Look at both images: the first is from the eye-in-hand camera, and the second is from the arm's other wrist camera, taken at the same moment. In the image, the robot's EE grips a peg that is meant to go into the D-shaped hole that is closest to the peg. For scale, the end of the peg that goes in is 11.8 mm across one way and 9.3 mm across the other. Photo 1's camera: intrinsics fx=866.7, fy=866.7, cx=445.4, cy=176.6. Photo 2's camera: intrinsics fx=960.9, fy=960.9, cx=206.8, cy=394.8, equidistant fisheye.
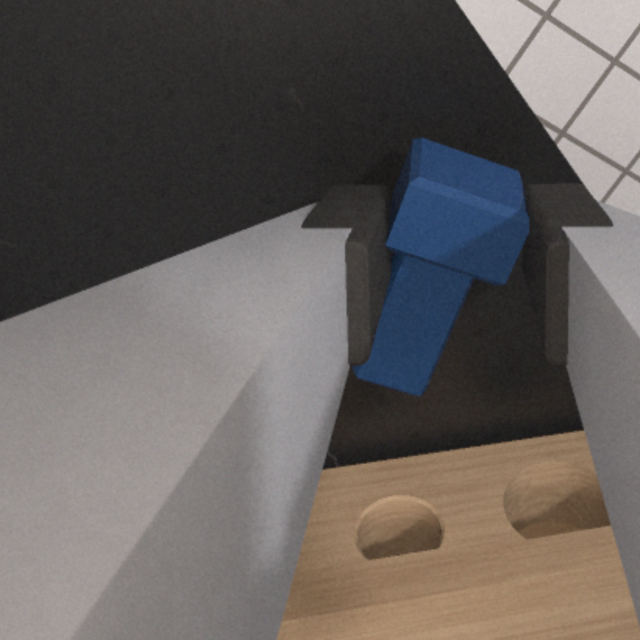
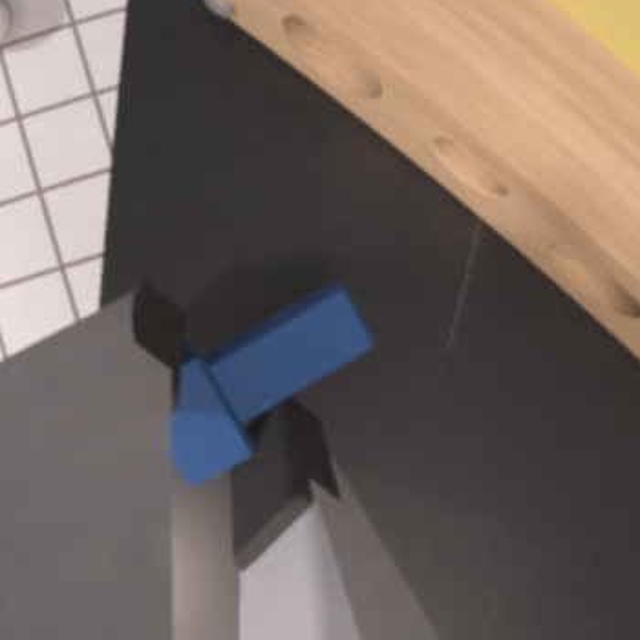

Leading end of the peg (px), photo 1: (388, 377)
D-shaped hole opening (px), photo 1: (399, 530)
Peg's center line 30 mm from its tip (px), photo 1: (459, 203)
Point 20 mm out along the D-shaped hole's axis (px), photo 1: (394, 434)
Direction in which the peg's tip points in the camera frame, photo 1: [-0.35, 0.87, 0.35]
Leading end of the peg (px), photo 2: (356, 312)
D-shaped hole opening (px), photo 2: (469, 168)
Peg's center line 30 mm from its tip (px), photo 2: (185, 413)
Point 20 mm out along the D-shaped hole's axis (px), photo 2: (392, 268)
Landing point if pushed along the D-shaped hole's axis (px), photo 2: (463, 173)
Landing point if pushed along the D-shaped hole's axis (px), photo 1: (395, 514)

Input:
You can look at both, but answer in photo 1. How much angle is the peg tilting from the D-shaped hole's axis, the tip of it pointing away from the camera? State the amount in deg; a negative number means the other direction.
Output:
-2

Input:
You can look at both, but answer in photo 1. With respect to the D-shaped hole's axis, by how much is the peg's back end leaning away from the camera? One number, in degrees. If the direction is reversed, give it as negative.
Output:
2

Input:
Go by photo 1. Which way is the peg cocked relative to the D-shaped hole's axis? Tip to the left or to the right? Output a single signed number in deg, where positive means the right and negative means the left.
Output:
-21

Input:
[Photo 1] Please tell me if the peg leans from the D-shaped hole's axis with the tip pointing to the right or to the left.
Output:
Left

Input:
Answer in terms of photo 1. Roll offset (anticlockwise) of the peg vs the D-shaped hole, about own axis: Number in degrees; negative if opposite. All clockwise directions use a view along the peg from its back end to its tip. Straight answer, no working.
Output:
-12

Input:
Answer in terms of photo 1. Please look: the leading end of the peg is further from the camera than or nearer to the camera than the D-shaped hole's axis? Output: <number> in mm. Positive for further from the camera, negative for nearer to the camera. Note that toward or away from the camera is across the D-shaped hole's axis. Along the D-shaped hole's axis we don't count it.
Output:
3.4
